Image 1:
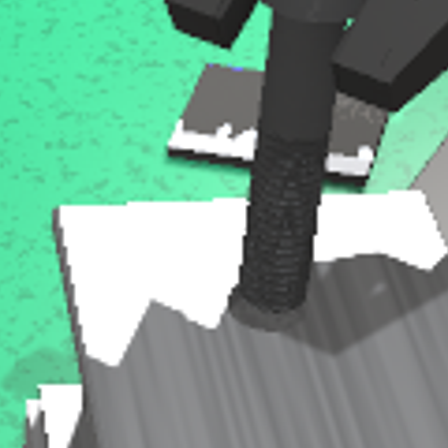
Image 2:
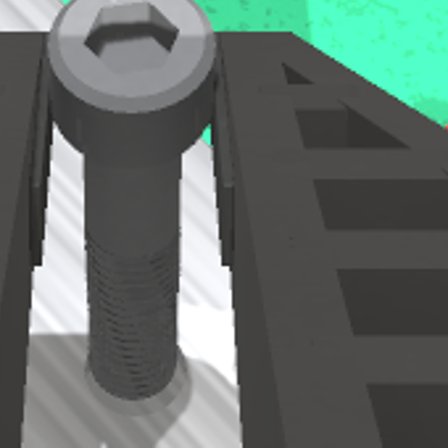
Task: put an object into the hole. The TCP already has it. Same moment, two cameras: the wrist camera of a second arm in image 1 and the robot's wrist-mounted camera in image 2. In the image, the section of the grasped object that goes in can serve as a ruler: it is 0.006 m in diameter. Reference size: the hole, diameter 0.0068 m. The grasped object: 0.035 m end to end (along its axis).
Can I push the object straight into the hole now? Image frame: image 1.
Yes. It's lined up and straight, so slide it straight in.
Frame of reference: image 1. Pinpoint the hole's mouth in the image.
[267, 304]
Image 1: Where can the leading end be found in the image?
[271, 291]
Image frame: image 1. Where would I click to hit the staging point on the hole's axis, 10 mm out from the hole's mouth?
[280, 206]
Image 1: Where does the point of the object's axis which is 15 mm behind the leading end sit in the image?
[292, 141]
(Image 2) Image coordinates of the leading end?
[133, 361]
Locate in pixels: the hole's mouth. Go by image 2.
[135, 369]
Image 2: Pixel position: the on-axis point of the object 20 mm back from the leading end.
[132, 190]
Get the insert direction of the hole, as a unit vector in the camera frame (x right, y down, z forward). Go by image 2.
[0.00, 0.72, 0.70]
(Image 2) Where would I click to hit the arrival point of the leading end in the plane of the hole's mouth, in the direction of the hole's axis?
[133, 371]
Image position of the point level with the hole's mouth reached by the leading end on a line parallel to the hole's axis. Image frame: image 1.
[270, 303]
